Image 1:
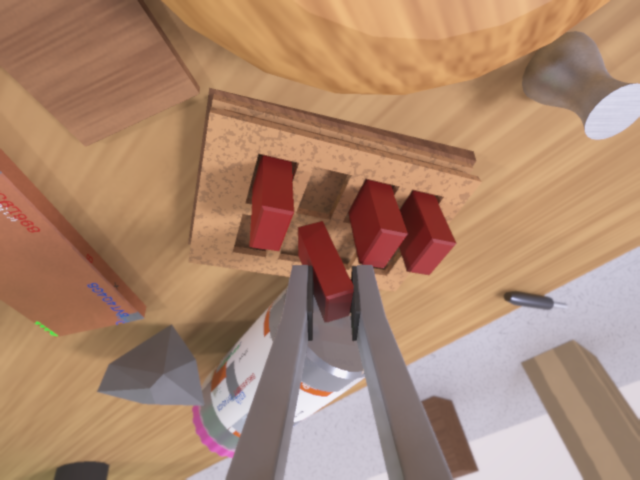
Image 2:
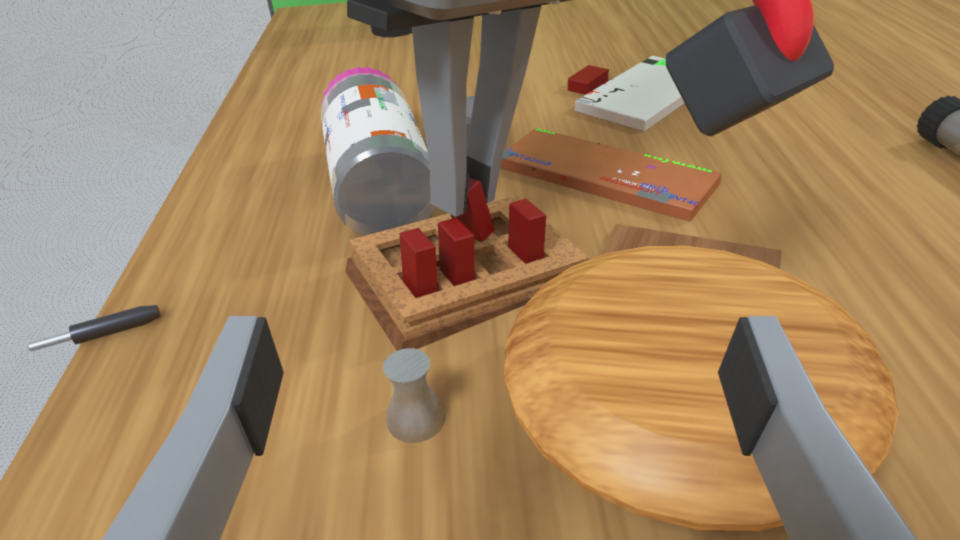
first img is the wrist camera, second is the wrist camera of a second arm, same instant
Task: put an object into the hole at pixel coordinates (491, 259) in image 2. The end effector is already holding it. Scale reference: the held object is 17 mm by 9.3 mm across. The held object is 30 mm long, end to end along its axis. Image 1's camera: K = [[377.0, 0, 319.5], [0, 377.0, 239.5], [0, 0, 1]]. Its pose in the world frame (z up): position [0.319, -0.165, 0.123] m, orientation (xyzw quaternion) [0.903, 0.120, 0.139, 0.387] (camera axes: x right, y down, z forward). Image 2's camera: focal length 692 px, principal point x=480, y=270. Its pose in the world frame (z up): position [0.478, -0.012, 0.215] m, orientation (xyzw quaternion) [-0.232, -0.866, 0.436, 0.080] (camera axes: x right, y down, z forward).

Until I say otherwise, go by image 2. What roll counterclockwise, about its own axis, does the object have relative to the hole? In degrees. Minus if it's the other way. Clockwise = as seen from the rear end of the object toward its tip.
19

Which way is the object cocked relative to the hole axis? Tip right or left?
right

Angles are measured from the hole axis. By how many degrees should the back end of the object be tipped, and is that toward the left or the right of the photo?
14°, toward the right.

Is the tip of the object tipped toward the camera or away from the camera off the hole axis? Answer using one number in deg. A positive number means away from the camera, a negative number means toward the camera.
7

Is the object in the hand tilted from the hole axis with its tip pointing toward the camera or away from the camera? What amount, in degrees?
7 deg away

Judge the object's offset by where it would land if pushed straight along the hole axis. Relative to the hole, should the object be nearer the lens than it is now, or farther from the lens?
Nearer

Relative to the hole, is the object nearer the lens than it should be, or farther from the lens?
Farther
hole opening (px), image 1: x=322, y=194
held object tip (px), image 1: x=309, y=237
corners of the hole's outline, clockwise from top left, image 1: x=314, y=166, x=351, y=175, x=330, y=219, x=295, y=213
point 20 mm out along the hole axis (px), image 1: x=328, y=236
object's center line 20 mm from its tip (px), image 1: x=328, y=282
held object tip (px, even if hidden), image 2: x=475, y=232
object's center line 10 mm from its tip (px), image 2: x=470, y=216
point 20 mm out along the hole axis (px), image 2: x=492, y=222
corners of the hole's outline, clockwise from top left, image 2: x=468, y=251, x=493, y=244, x=515, y=267, x=490, y=275
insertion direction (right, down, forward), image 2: [0.00, 0.82, 0.58]
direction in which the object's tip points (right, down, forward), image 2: [0.23, 0.72, 0.66]
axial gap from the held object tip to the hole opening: 6 mm
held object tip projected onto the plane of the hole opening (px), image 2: x=475, y=242
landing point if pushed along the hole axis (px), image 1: x=308, y=227

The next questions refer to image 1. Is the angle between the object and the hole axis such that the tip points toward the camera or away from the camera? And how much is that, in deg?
7 deg toward
